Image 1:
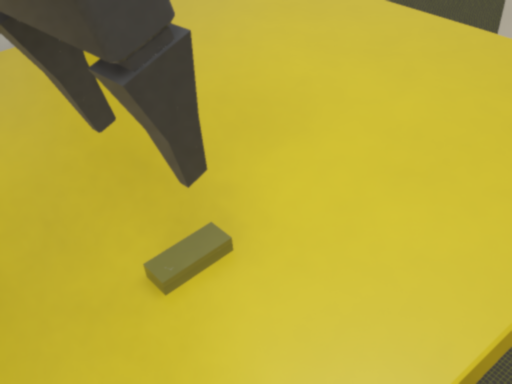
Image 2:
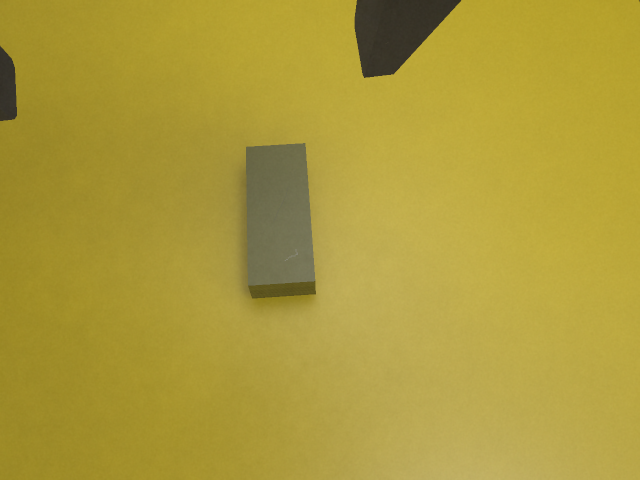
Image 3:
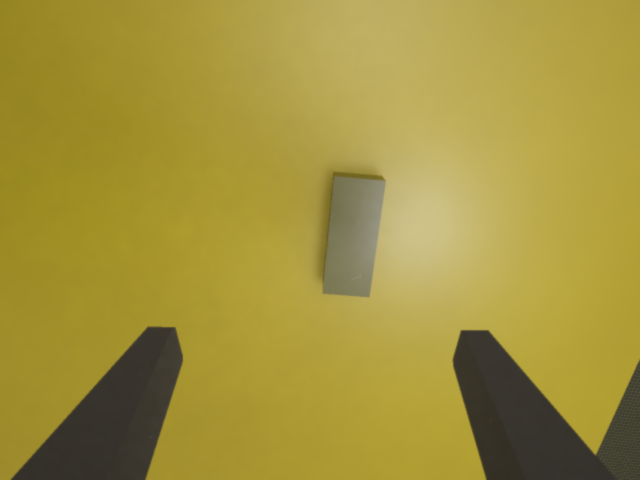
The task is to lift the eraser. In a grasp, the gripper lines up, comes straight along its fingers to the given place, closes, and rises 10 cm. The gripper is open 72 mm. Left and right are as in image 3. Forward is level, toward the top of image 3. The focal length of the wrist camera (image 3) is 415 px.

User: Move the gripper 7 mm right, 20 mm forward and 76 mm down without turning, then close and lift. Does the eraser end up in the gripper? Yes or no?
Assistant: Yes

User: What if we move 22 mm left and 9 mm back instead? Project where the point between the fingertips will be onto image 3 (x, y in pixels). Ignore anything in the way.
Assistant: [235, 370]

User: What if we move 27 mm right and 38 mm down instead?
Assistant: [397, 281]

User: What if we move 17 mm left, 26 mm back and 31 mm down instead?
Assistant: [271, 356]

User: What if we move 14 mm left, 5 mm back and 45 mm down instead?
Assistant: [280, 286]

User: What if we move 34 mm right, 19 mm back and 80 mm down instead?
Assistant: [393, 279]

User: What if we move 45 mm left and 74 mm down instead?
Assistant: [214, 245]

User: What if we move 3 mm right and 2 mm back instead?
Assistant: [331, 350]

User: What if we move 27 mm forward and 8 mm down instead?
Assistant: [318, 235]
